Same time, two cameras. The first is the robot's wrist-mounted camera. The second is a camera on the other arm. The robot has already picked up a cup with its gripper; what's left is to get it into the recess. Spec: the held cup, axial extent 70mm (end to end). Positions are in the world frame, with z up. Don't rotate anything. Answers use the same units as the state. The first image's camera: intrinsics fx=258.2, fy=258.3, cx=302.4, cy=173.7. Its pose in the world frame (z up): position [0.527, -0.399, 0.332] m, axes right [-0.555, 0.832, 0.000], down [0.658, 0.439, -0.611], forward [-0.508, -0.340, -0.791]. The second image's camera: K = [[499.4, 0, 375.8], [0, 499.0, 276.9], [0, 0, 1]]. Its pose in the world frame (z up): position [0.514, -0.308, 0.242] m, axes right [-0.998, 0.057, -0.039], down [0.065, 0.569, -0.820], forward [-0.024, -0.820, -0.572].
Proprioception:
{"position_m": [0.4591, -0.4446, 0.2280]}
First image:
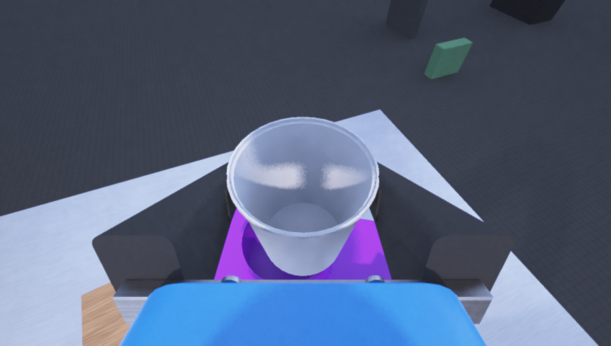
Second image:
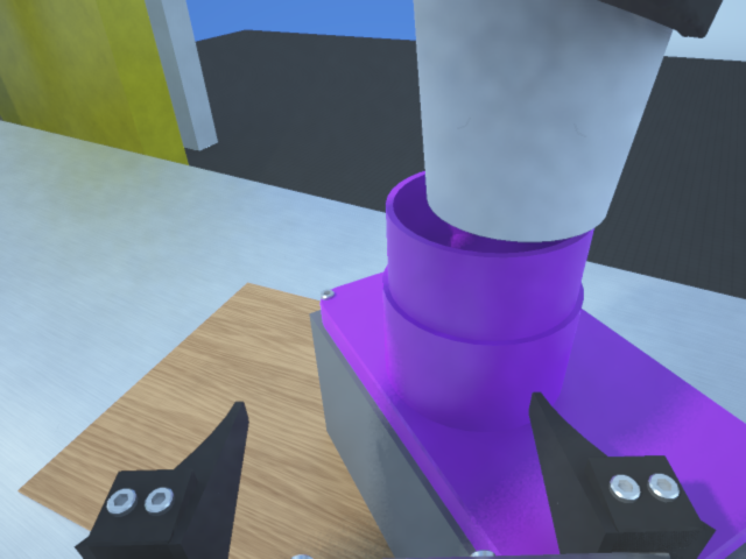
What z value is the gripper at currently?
0.2280 m
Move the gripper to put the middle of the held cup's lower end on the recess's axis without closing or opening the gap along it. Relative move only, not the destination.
[0.0049, -0.0098, 0.0000]
